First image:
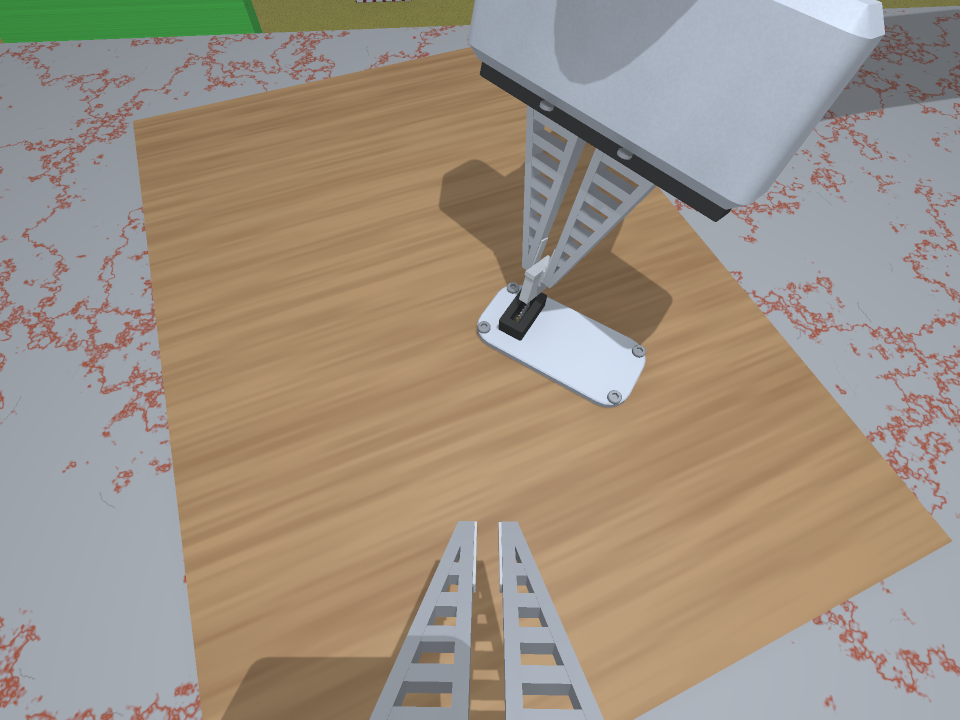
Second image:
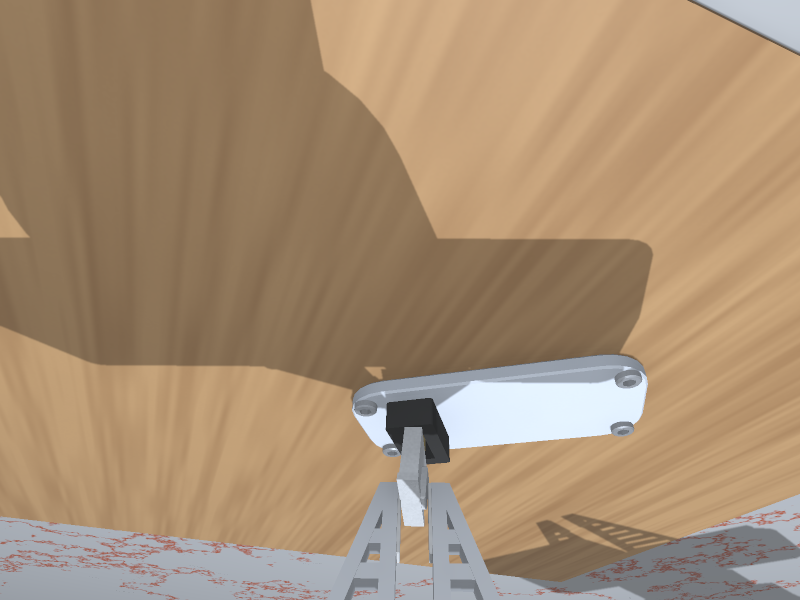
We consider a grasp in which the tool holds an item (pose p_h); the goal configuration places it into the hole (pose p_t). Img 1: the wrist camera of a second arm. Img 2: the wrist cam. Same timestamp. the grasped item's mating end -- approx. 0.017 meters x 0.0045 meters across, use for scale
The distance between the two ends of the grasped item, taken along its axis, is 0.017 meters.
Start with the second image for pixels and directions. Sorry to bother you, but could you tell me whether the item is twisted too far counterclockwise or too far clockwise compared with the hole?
Clockwise
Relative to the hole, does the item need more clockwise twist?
No.
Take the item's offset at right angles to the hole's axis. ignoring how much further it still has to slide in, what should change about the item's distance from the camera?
make it farther
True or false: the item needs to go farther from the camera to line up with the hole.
True
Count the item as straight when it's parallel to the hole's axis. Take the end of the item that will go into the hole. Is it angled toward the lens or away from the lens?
Away from the lens
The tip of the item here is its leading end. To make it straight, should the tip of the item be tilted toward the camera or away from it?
The tip should be tilted 15° toward the camera.
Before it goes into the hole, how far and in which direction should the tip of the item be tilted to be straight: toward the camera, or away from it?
15° toward the camera
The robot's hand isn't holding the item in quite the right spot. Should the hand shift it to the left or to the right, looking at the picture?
It should shift it to the right.
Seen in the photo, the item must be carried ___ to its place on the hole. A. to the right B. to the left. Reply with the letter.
A
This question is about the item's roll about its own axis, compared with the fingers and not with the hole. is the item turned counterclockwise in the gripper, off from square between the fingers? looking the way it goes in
yes
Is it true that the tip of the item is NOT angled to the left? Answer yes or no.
yes
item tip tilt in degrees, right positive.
4
